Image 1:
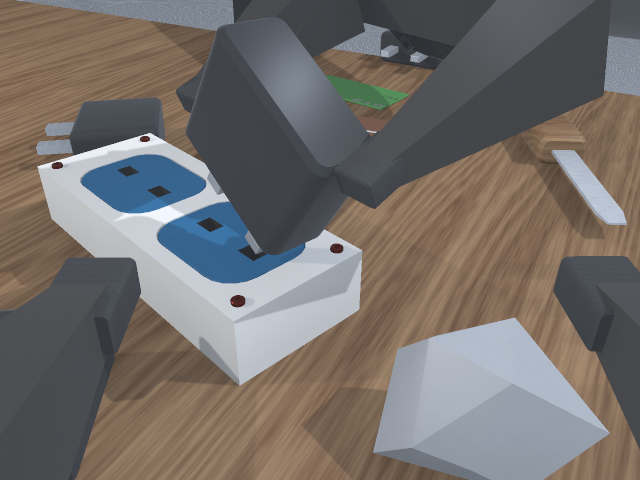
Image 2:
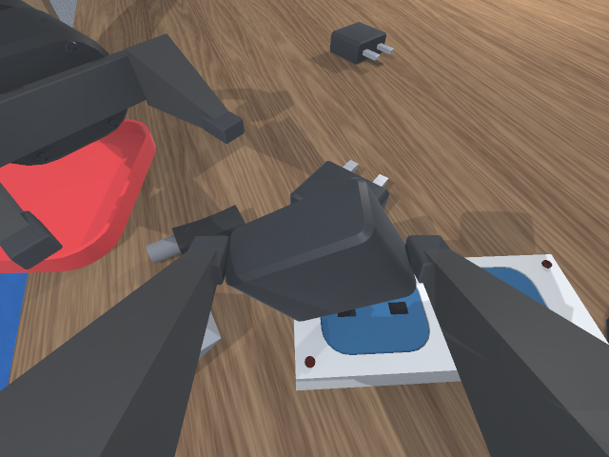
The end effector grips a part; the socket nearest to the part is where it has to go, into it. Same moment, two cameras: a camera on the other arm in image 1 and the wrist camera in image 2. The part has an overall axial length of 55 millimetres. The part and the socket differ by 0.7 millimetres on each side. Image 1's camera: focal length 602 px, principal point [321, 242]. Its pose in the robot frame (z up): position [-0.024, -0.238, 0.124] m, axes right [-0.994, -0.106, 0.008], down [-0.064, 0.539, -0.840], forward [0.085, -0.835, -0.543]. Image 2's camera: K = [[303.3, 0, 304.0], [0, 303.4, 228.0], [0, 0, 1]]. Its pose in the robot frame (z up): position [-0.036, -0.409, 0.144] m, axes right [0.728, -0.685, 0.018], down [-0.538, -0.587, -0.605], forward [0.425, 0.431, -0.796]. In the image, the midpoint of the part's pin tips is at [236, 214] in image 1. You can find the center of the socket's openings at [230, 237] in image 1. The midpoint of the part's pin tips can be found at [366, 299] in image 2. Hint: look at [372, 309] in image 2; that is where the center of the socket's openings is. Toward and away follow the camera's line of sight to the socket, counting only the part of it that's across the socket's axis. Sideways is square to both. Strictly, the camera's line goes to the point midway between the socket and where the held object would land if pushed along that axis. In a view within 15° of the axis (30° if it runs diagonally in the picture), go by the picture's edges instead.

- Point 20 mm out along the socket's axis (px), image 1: [225, 180]
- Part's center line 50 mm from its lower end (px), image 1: [293, 102]
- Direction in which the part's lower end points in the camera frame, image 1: [-0.38, 0.49, 0.79]
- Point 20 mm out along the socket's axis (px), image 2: [383, 287]
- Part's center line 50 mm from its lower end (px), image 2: [297, 239]
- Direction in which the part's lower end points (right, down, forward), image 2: [0.53, 0.49, 0.69]
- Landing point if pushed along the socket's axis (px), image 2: [362, 309]
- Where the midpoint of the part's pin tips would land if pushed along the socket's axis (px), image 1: [238, 243]
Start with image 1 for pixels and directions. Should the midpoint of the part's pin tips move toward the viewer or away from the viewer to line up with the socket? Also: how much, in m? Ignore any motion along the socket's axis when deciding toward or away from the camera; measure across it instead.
Away, 0.0035 m
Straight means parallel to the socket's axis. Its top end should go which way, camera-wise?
Away from the camera.
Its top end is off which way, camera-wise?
Toward the camera.
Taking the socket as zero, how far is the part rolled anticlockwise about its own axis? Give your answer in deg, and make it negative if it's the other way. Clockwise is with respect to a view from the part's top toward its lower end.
-2
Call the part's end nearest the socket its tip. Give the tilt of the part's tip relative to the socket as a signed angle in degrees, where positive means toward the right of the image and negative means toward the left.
-18°
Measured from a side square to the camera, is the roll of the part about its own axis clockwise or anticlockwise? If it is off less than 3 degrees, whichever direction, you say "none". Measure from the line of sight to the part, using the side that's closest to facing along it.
Clockwise
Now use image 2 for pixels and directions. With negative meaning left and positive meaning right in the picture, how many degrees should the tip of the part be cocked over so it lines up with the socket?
-27°
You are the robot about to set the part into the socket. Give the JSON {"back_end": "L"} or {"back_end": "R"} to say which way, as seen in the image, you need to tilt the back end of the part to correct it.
{"back_end": "R"}
